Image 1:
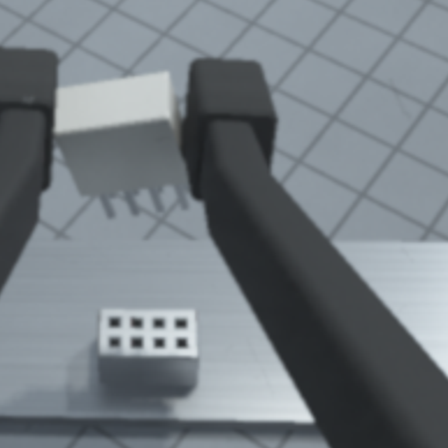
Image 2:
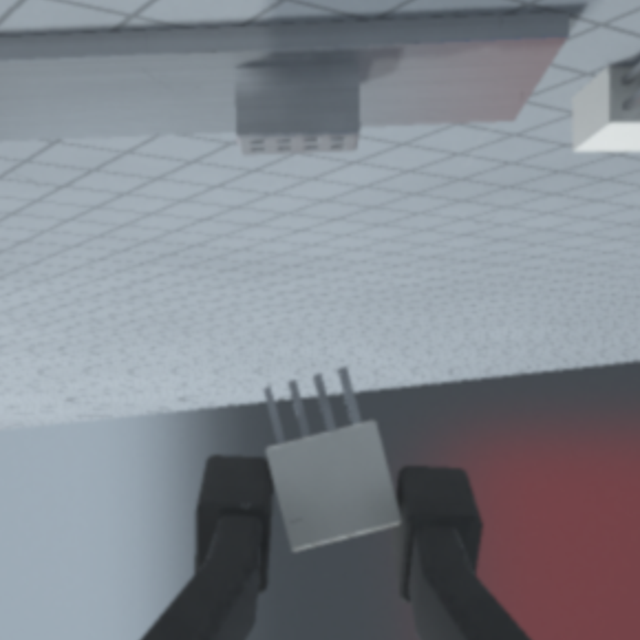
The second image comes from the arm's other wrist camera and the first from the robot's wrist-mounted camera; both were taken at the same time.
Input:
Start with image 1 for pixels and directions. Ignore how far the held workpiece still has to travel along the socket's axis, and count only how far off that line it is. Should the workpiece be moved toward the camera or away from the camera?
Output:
toward the camera
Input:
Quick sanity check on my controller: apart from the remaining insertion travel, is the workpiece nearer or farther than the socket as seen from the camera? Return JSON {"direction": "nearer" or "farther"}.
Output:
{"direction": "farther"}
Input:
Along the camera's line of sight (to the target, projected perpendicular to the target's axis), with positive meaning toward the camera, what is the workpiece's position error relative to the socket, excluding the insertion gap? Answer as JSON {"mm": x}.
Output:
{"mm": -3.6}
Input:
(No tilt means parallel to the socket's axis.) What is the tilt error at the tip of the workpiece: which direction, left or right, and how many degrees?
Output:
Right, 13°
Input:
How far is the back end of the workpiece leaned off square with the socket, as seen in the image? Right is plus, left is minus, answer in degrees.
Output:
-13°
